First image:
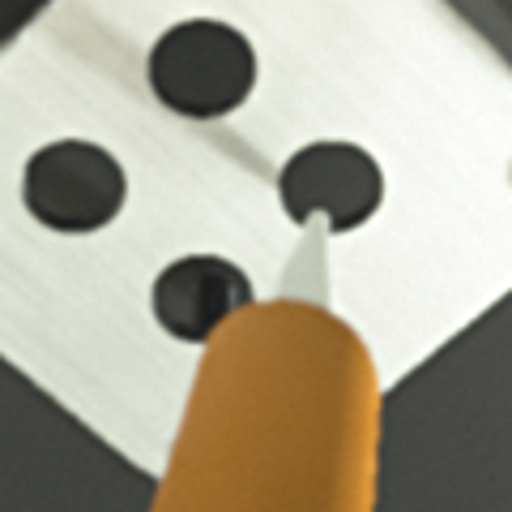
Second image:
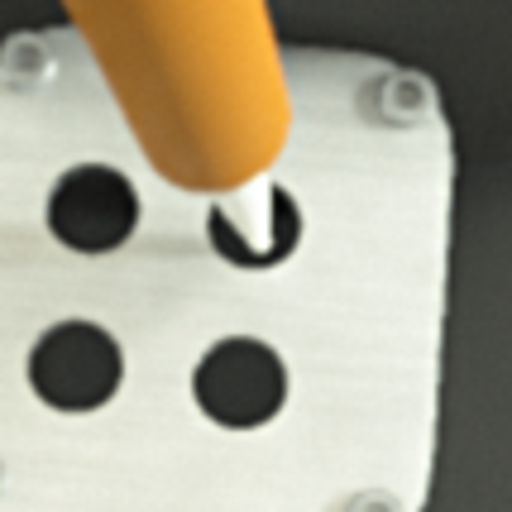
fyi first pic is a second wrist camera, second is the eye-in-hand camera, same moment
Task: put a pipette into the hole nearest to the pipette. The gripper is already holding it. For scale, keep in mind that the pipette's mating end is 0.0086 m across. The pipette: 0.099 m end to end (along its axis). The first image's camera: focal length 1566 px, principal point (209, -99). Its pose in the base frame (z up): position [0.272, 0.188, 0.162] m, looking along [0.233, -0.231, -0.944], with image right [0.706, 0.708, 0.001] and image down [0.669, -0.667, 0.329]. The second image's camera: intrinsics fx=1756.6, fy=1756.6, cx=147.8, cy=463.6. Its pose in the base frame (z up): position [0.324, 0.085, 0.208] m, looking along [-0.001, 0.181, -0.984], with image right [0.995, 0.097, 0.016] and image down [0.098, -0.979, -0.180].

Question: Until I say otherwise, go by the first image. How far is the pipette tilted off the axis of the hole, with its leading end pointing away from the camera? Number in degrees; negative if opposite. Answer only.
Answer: +10
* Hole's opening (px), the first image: (331, 187)
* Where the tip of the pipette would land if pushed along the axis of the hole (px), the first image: (317, 209)
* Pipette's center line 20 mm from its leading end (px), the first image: (301, 312)
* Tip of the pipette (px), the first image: (318, 219)
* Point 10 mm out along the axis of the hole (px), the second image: (262, 192)

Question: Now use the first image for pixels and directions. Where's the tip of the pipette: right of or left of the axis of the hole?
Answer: Left
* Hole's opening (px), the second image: (254, 224)

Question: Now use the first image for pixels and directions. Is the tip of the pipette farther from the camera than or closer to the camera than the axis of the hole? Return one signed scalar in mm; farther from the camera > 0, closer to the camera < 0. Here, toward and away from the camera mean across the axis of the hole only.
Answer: +2

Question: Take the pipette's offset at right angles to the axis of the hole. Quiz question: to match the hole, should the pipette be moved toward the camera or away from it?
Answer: Toward it
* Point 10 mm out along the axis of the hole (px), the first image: (339, 244)
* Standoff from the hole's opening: 2 mm

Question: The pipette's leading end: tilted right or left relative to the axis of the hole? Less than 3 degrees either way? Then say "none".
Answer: Right

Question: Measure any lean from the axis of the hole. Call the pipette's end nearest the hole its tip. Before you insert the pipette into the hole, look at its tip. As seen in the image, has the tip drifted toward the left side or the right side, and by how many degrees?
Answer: The right side, 7 degrees
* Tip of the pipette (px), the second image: (261, 243)
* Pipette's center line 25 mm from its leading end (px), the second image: (225, 152)
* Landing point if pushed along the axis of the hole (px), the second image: (259, 248)
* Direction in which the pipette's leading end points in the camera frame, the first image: [0.14, -0.18, 0.97]
